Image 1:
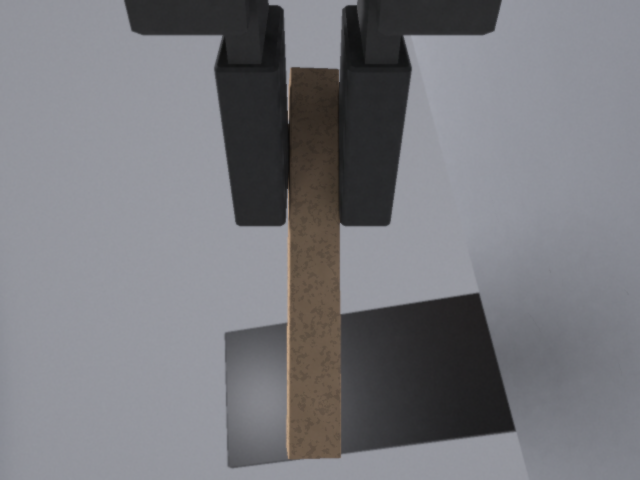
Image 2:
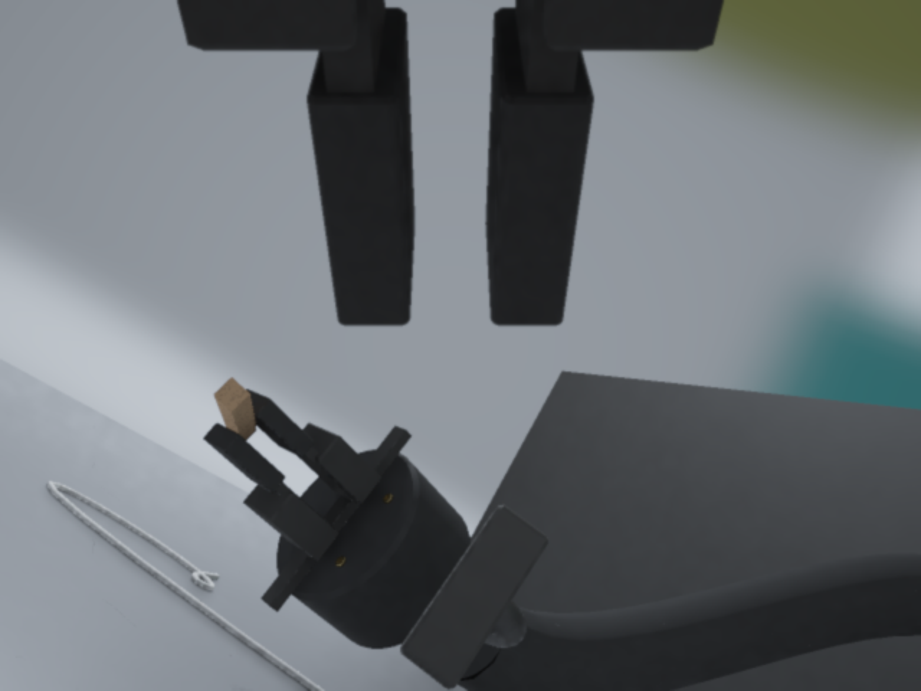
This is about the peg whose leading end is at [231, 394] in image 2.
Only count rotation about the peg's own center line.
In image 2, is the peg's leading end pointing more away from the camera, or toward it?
toward
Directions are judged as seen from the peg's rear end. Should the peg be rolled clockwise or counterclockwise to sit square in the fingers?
clockwise
